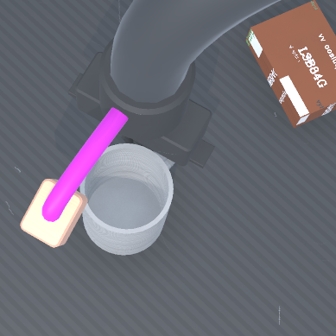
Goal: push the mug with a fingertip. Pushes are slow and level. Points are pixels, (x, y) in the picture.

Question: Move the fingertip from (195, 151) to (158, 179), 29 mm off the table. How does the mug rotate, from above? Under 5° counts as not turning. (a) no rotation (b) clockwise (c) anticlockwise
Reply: a
